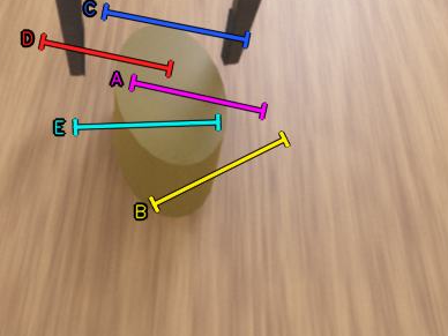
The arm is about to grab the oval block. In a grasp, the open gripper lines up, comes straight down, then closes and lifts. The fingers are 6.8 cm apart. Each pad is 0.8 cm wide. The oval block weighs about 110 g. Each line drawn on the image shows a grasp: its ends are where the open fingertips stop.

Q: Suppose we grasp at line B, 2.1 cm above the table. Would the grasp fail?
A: Yes
